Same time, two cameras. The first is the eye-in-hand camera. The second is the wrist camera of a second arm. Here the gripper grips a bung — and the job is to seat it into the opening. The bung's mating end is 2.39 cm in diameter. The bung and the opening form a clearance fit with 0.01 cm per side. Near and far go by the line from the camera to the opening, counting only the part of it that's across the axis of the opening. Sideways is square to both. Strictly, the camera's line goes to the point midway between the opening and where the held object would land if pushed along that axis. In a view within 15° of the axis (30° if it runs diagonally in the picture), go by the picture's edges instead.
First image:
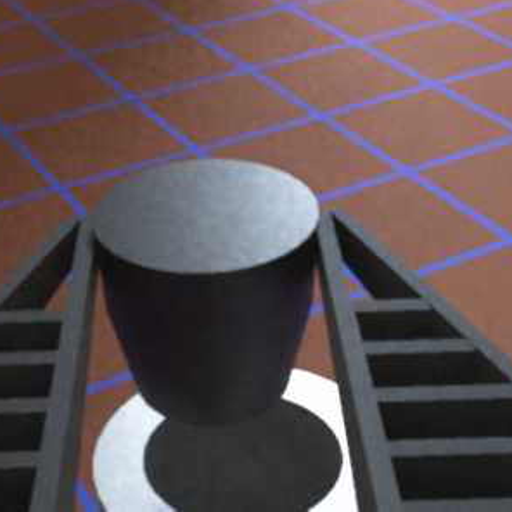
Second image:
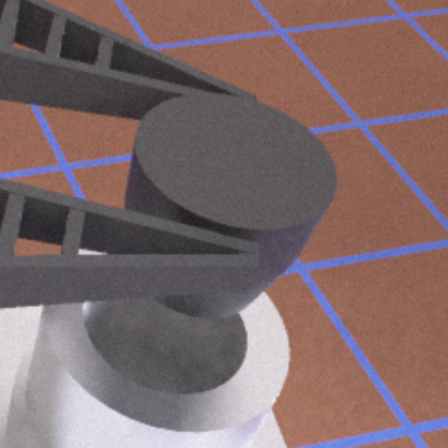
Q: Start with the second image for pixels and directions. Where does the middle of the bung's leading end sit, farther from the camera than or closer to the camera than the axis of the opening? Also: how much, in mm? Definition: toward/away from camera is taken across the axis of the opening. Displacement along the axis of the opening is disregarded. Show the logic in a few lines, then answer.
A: The second image: bottom at (193, 267), opening at (164, 323)
The first image: bottom at (213, 376), opening at (242, 455)
Let g be the gap along the axis, d the offset away from the second image's camera, and s the offset to the right in the second image
s ≈ 1.1 mm
In the second image it looks 9.1 mm out along the axis: 0.63 g + 0.77 d = 9.1
In the first image it looks -3.2 mm across the axis (right is positive): -0.98 d + 0.19 s = -3.2
Solving: g = 10.2 mm, d = 3.5 mm
Answer: 3.5 mm farther
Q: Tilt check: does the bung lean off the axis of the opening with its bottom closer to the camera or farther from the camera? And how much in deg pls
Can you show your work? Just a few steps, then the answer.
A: Bottom at (193, 267)
20 mm back along its center line: (229, 168)
If it were straight, that would be at (230, 169)
The difference has a component of 0.8 px farther from the camera
At about 5.06 px/mm, that's 0.8 / 5.06 = 0.2 mm
Its tail end leans asin(0.2 / 20) = 1° that way, so its bottom points closer to the camera
Answer: 1° closer
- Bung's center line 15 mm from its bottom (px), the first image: (207, 267)
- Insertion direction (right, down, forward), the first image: [0.04, 0.93, 0.37]
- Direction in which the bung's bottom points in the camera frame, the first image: [0.05, 0.93, 0.37]
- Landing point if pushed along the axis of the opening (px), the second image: (177, 309)
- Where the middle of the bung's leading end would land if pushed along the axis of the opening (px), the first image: (216, 445)
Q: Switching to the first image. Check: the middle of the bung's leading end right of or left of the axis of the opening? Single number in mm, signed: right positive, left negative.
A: -3.2
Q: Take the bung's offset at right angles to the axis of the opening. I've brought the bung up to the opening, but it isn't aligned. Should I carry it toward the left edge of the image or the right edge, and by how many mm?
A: The right edge, 3.2 mm
